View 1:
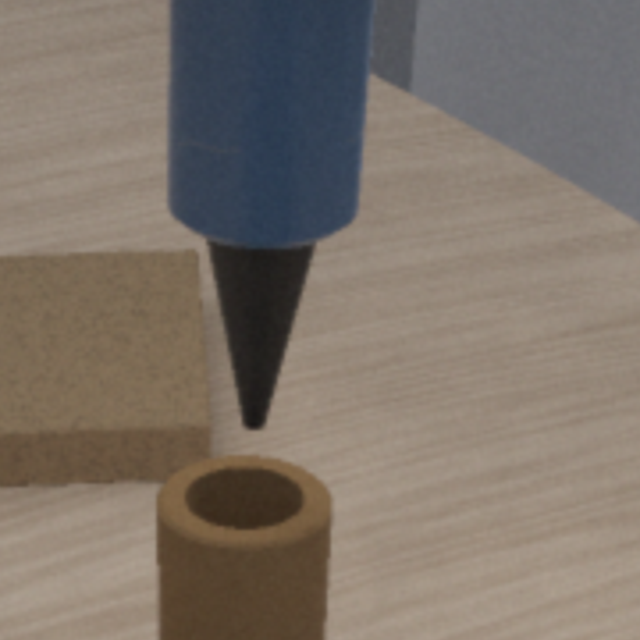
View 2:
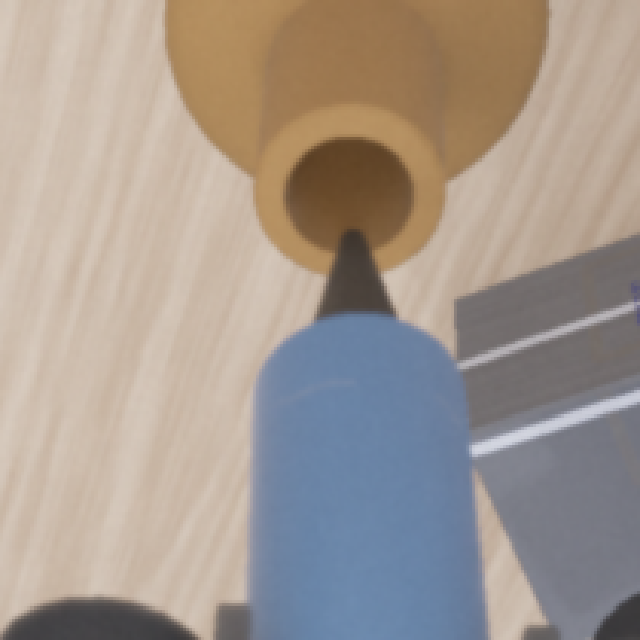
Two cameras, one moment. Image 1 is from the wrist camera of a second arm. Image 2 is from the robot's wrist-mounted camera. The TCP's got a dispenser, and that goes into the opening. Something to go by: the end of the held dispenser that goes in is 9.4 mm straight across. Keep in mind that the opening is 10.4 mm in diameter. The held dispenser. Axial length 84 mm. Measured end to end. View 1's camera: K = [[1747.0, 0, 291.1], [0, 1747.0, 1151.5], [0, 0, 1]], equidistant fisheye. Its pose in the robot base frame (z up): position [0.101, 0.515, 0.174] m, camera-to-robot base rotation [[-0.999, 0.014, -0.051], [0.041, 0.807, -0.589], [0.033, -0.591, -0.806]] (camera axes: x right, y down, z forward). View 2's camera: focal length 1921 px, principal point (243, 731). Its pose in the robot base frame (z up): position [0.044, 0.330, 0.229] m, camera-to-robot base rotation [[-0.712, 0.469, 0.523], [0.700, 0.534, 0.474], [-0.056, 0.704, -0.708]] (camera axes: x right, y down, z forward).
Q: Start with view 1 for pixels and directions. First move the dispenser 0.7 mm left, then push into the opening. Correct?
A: No. Swing the dispenser's back end 2° away from the camera, pivoting on its tip. Then make that move, and slide it straight in.
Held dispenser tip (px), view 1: (254, 424)
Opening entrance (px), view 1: (244, 497)
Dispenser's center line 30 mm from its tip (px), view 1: (267, 98)
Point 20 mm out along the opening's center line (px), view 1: (248, 292)
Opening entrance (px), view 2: (349, 197)
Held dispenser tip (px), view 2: (353, 239)
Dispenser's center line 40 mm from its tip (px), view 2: (364, 590)
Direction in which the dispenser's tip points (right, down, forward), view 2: [0.02, -0.72, 0.70]
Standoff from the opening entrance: 7.3 mm
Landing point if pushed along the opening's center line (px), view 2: (354, 190)
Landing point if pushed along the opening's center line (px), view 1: (252, 496)
